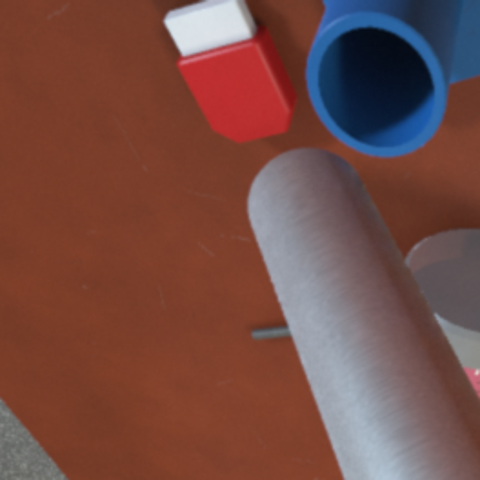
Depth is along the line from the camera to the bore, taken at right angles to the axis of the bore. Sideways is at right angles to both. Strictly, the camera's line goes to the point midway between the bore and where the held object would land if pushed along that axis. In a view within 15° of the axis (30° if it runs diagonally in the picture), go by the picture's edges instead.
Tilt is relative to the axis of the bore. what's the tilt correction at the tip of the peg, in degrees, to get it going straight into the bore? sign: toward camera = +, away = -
+12.4°

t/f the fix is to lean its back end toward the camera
false

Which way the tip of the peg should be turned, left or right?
It should be turned to the right.

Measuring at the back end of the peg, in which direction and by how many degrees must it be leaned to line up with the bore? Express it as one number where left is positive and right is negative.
+22.1°

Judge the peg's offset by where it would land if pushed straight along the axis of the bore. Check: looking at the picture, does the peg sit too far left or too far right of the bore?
Too far left

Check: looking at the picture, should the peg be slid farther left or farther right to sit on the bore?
Farther right

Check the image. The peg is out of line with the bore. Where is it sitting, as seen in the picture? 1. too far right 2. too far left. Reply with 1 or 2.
2

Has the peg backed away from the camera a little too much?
Yes

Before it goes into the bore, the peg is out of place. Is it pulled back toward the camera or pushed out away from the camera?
Pushed out
